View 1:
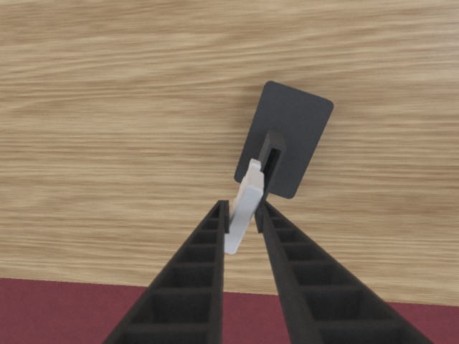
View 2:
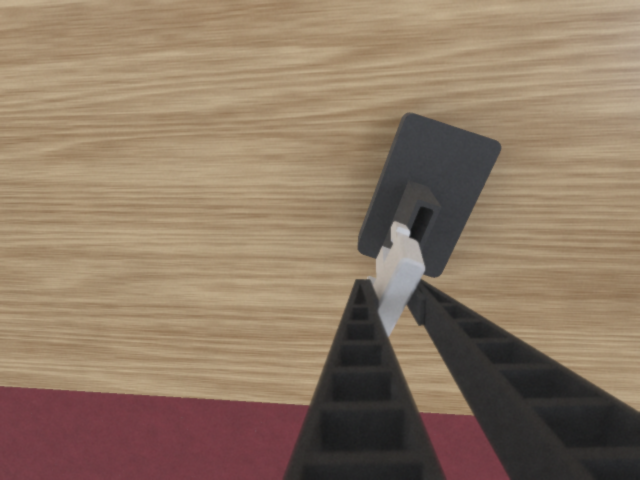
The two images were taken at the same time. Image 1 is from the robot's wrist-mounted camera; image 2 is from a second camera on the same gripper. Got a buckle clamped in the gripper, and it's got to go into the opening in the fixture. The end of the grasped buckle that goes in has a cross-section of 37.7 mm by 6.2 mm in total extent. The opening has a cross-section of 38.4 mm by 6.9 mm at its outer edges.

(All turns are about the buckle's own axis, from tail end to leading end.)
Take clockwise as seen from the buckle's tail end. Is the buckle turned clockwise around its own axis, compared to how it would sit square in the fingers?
yes

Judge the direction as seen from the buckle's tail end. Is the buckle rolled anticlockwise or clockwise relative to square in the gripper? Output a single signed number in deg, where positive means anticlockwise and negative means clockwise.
-21
